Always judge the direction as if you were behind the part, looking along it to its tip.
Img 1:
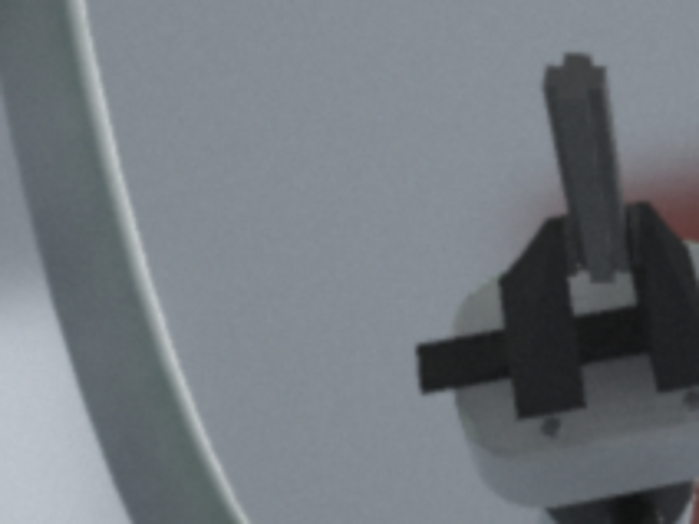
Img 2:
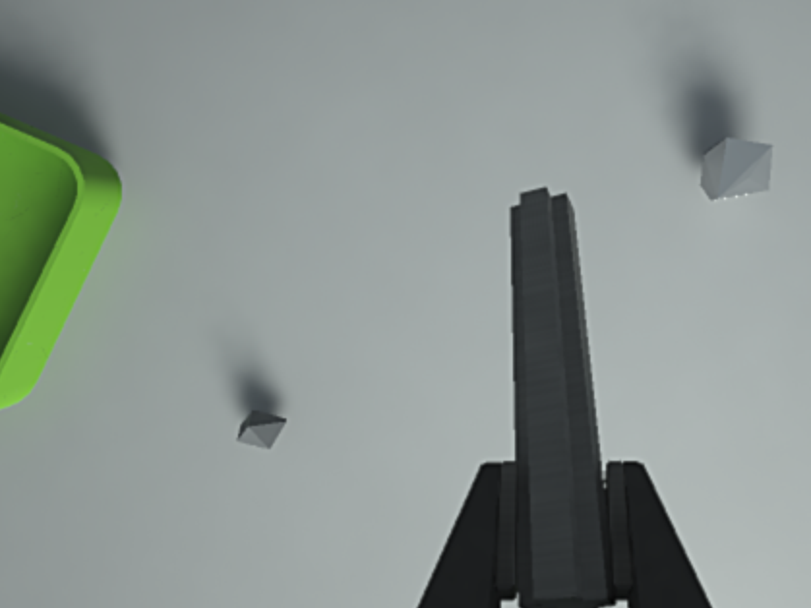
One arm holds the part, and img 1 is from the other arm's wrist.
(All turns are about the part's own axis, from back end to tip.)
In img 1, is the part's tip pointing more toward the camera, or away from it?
Toward

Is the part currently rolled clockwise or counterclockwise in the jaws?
Counterclockwise

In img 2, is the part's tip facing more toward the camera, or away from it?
Away
